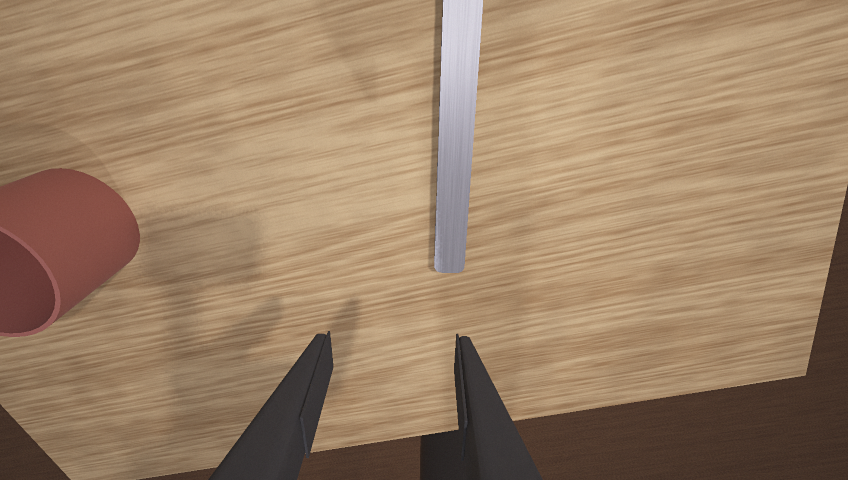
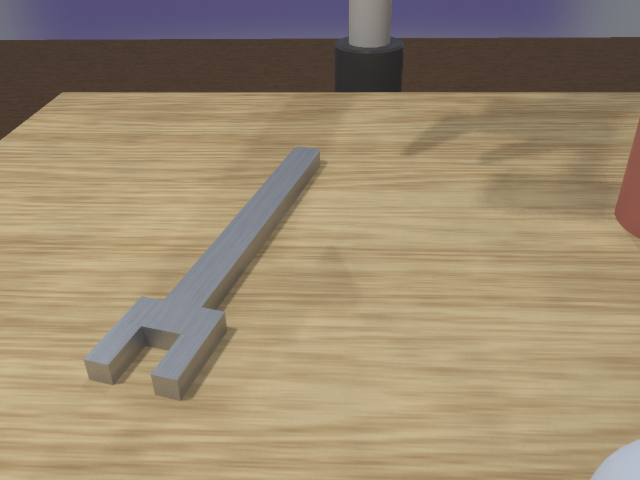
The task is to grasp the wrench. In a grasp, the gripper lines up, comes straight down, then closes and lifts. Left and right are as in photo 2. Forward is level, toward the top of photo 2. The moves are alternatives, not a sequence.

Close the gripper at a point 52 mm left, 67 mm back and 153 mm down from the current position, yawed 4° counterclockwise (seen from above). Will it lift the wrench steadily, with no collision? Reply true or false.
false

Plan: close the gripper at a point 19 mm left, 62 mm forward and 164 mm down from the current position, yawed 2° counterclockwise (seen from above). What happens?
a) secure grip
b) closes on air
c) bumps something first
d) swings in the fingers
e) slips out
d

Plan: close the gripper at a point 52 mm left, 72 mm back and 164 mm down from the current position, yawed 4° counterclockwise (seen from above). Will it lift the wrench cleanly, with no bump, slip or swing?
Yes.

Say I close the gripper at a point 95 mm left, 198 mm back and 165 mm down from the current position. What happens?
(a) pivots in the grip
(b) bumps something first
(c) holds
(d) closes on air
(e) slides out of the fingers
b

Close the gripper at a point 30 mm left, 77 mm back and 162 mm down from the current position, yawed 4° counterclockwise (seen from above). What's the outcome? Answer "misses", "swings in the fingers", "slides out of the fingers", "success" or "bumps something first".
bumps something first

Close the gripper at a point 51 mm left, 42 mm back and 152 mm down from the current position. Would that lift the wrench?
No.
